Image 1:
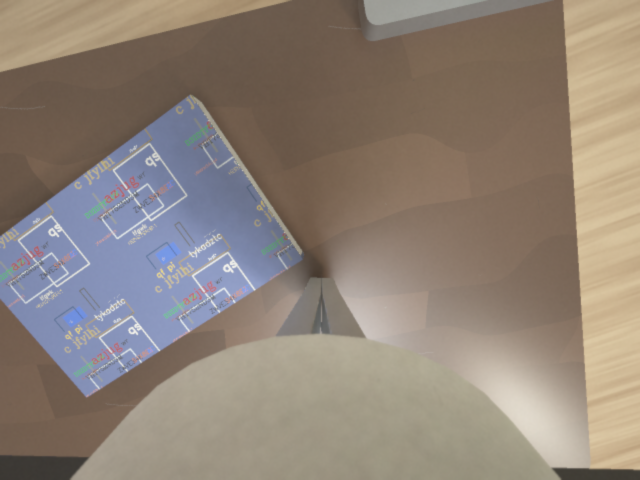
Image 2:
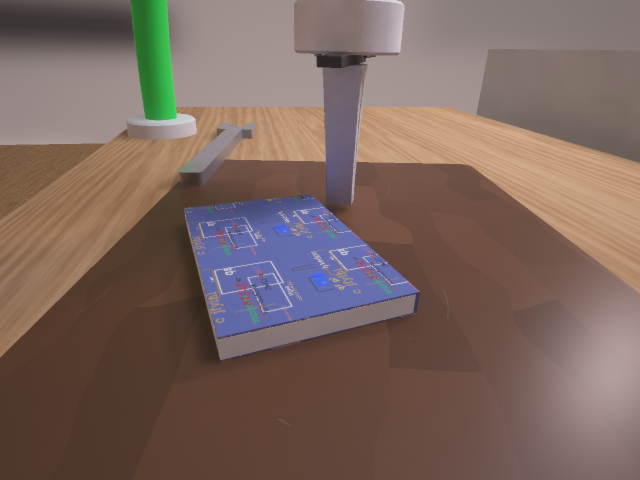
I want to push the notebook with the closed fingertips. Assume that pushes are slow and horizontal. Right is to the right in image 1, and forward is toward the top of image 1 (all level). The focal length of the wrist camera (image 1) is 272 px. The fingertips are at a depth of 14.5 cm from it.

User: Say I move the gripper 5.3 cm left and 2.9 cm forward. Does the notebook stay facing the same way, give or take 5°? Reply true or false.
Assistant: false

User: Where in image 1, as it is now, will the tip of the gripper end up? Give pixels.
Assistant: (218, 241)

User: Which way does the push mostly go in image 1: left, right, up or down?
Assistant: left

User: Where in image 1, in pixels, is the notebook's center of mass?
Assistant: (141, 257)
